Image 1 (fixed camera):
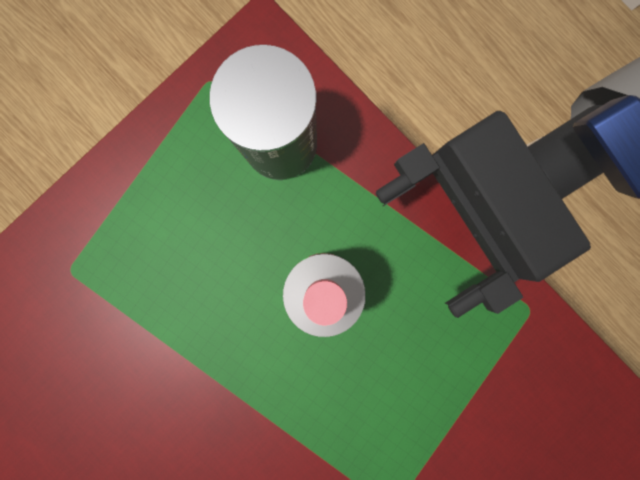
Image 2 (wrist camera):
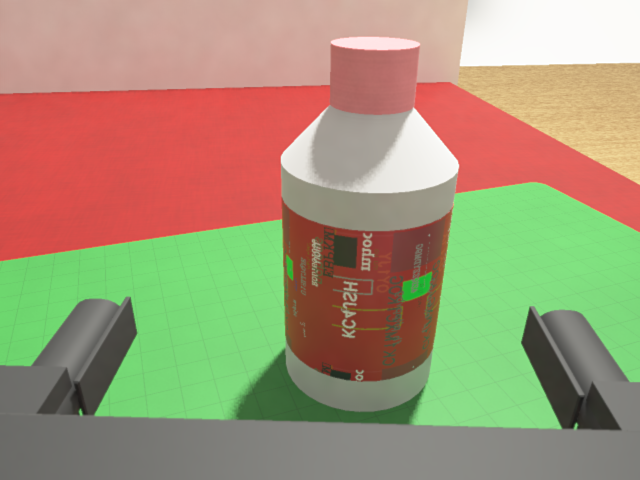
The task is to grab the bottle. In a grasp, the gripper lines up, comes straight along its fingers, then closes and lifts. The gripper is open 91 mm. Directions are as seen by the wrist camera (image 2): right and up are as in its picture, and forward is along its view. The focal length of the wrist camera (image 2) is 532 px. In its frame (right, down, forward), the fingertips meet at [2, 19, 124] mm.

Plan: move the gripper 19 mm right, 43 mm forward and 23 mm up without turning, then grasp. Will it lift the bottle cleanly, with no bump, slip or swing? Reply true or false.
false

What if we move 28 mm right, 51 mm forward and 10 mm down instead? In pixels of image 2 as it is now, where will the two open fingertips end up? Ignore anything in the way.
[274, 322] and [551, 329]

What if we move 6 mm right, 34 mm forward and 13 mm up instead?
[193, 254] and [498, 261]

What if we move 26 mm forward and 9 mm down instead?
[166, 333] and [488, 341]

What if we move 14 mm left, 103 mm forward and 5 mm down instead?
[185, 291] and [398, 296]

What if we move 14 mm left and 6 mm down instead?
[75, 342] and [465, 352]

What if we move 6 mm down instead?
[134, 342] and [524, 352]

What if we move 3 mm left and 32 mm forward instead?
[162, 299] and [472, 307]

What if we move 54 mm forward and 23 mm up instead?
[190, 225] and [462, 231]
